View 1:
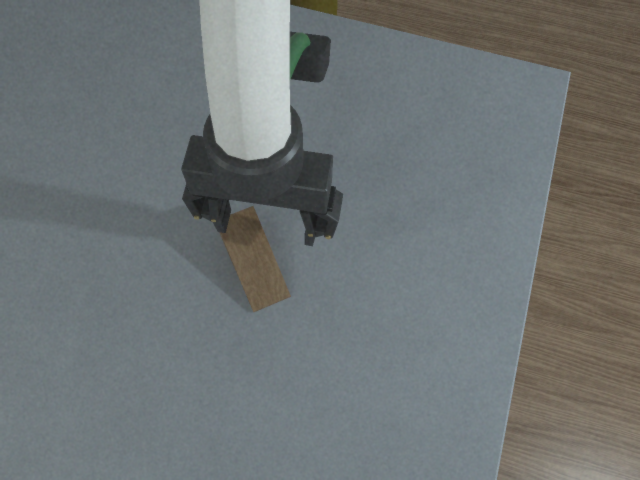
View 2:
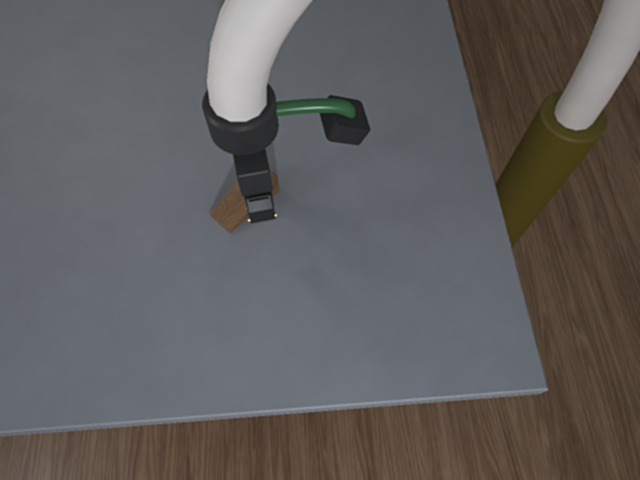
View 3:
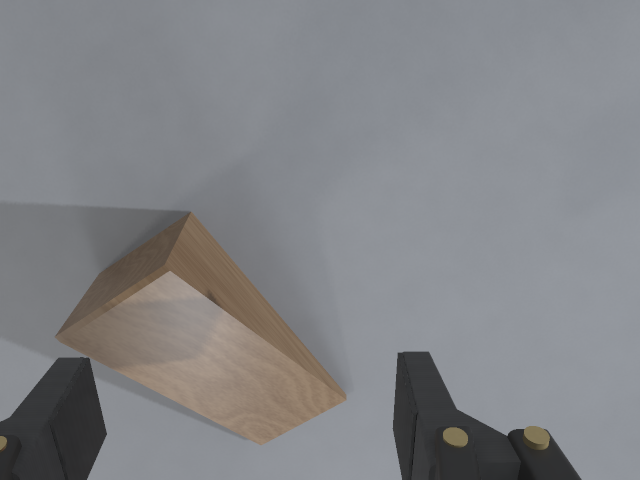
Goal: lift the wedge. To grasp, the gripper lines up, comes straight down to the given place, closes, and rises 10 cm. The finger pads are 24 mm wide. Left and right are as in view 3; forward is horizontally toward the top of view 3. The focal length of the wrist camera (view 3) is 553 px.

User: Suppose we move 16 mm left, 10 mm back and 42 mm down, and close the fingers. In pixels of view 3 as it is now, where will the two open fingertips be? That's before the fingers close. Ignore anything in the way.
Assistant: (98, 330) and (324, 326)

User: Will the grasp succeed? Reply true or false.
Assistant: true

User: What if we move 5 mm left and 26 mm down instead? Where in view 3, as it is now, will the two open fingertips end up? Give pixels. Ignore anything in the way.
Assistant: (112, 335) and (365, 330)

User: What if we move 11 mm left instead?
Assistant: (55, 397) and (351, 392)

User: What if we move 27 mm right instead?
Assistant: (209, 395) and (503, 390)

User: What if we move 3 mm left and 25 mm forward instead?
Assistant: (65, 310) and (387, 304)

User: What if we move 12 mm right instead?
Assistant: (147, 396) and (443, 390)
